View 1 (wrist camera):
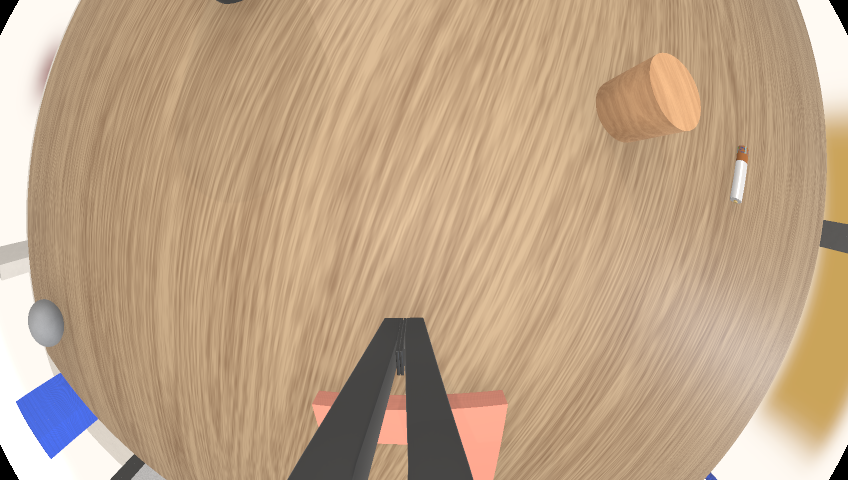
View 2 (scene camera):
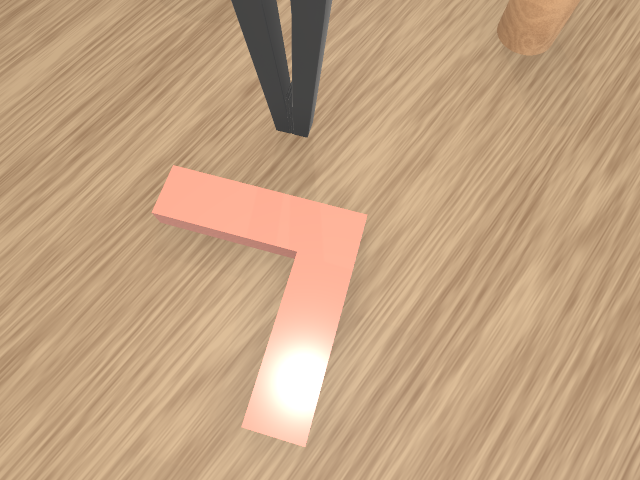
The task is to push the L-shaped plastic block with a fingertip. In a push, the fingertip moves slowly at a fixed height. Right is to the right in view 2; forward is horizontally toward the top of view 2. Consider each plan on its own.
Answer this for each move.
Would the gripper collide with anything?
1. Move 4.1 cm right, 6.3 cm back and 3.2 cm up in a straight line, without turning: No.
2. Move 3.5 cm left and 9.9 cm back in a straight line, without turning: Yes.
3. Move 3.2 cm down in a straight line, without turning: Yes.
